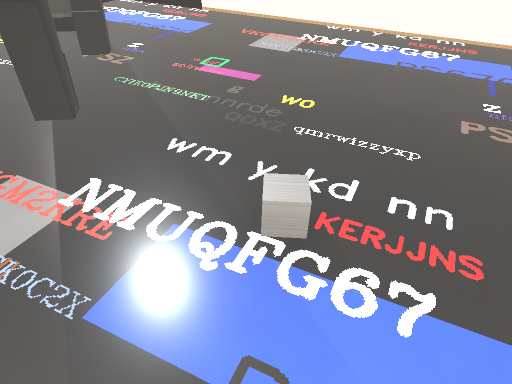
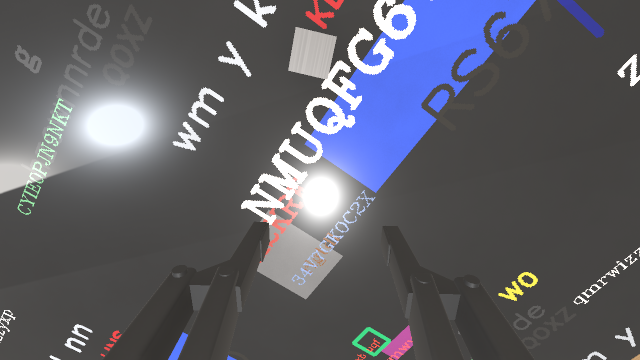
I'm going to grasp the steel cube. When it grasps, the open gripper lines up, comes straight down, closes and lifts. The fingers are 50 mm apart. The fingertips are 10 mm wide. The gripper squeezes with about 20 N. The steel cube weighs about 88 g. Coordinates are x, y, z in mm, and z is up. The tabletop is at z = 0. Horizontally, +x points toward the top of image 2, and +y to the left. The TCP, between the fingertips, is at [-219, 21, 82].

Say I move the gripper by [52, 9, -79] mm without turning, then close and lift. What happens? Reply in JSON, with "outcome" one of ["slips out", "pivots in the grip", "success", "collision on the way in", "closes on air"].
{"outcome": "closes on air"}

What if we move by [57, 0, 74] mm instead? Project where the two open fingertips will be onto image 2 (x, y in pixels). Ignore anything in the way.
[159, 146] and [485, 154]

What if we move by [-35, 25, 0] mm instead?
[222, 293] and [324, 297]

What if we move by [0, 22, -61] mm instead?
[252, 183] and [330, 186]

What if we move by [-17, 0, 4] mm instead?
[270, 269] and [380, 272]
